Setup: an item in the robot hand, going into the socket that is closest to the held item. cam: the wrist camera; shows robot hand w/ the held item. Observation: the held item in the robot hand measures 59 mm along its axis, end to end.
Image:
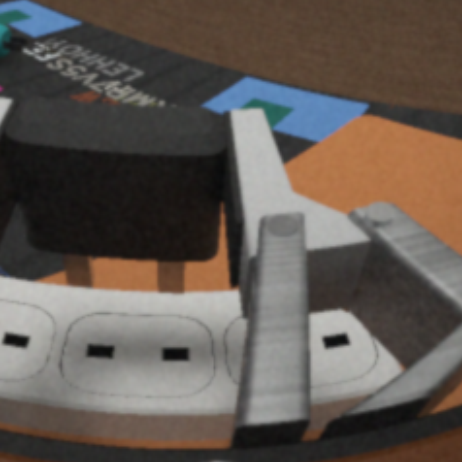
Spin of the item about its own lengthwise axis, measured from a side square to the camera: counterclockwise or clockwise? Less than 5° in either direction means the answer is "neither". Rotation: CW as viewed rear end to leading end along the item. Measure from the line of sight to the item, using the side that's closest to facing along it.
clockwise
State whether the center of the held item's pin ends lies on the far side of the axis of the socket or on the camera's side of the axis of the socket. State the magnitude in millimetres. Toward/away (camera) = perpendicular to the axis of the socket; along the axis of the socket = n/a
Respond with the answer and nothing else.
camera's side, 6.0 mm
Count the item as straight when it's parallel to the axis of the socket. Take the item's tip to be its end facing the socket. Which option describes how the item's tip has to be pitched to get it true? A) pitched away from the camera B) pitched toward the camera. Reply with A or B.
B
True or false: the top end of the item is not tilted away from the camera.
True
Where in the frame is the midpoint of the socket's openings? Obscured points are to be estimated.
(137, 353)
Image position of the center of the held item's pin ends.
(125, 286)
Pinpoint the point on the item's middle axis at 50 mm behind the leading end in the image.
(117, 149)
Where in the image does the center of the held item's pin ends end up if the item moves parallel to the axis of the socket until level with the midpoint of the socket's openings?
(134, 368)
